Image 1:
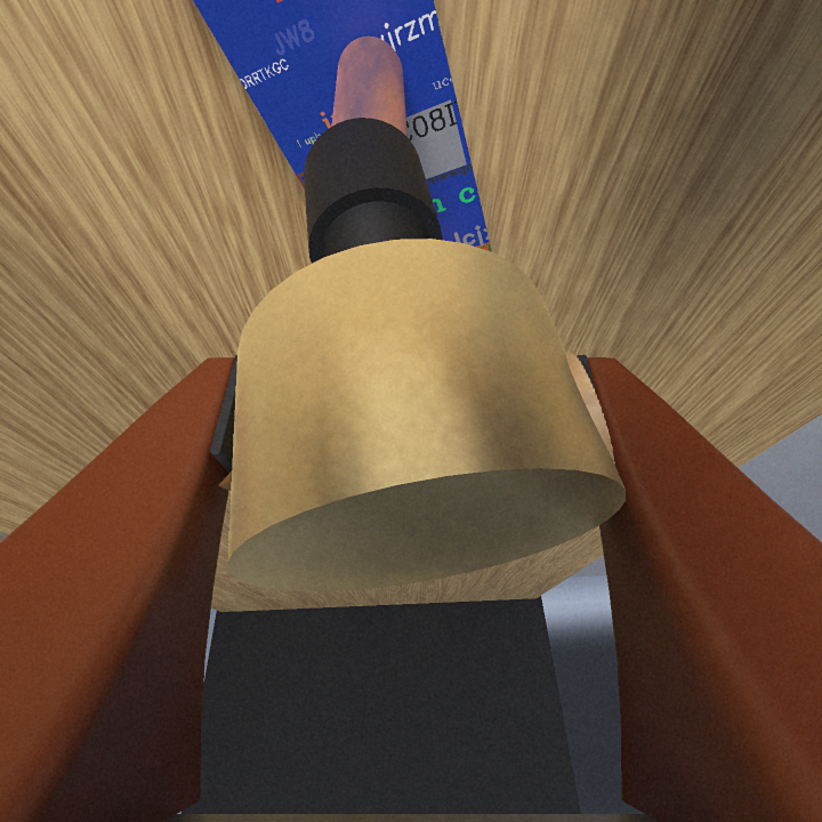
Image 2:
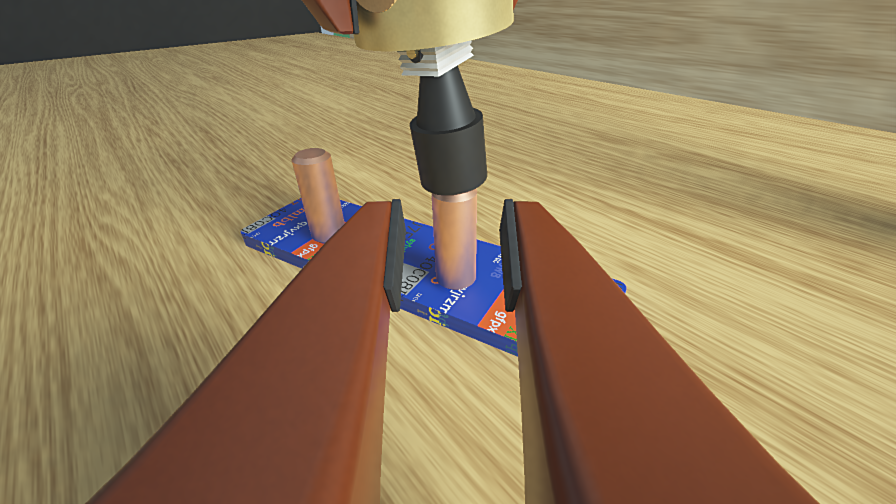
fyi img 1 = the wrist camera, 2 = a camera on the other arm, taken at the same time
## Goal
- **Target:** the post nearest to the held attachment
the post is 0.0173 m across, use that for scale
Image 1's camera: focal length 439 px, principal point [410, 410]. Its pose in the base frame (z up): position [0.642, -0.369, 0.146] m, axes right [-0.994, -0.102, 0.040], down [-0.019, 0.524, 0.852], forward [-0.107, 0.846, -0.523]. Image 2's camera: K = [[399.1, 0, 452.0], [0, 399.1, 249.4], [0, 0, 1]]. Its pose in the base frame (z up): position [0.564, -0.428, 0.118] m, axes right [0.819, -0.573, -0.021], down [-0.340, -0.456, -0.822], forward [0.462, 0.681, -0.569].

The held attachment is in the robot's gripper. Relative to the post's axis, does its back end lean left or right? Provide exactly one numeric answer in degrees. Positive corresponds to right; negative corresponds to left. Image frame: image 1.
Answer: 7
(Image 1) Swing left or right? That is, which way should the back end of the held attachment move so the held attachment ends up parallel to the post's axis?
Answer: Left
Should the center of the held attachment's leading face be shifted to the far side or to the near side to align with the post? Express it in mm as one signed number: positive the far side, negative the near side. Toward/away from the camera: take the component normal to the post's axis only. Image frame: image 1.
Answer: -1.4
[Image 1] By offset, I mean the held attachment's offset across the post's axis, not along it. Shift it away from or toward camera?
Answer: Toward
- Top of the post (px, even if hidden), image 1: [369, 167]
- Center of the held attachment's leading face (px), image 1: [363, 180]
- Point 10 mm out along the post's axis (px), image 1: [368, 195]
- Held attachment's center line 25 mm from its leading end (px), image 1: [378, 260]
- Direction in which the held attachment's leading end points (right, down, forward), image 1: [-0.16, -0.85, 0.50]
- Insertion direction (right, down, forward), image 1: [-0.04, -0.85, 0.52]
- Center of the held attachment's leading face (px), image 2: [454, 178]
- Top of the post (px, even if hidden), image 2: [454, 186]
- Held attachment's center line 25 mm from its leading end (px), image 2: [444, 111]
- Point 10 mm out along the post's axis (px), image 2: [453, 161]
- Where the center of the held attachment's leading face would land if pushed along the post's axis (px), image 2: [454, 184]
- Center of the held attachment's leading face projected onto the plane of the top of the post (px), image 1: [364, 173]
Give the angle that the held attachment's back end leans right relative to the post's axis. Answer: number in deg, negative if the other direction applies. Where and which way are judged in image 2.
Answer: -6
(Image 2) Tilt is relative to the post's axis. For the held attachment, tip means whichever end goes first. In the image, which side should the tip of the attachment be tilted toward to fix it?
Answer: Left
